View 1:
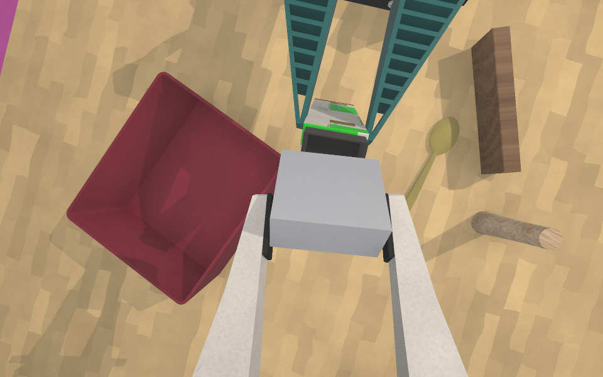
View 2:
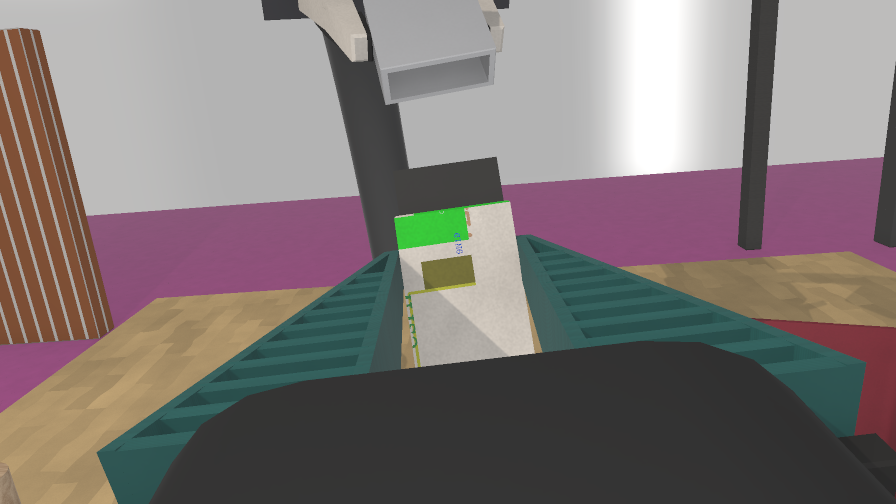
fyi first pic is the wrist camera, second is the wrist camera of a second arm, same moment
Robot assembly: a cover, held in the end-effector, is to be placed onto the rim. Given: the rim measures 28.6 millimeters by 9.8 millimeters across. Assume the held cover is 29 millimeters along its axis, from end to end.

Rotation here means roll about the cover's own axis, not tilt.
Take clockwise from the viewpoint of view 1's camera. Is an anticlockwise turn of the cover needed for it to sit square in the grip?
yes

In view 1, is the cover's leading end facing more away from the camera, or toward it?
away
